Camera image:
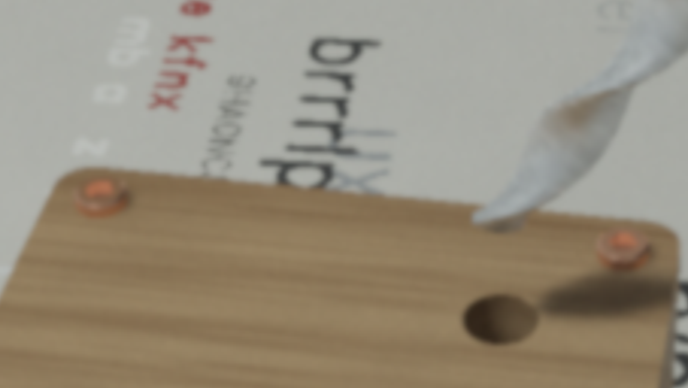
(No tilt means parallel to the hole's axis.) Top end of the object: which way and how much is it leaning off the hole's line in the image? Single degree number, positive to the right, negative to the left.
33°
